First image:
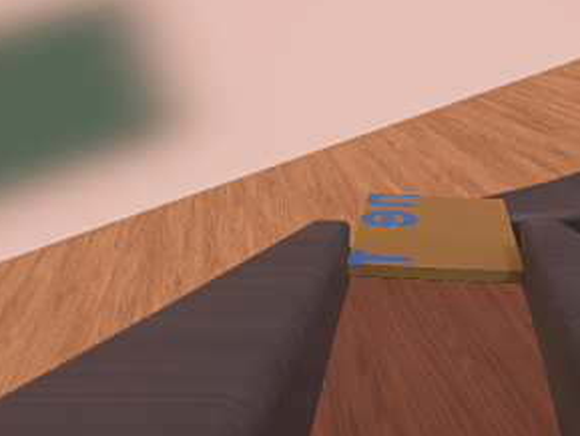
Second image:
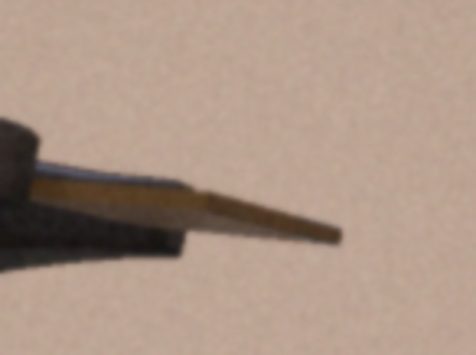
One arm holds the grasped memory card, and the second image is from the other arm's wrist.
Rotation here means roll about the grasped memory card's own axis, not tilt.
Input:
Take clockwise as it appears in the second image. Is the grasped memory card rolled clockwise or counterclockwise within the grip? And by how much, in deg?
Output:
3 degrees counterclockwise
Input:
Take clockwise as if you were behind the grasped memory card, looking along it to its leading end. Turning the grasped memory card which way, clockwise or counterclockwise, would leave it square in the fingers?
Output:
counterclockwise
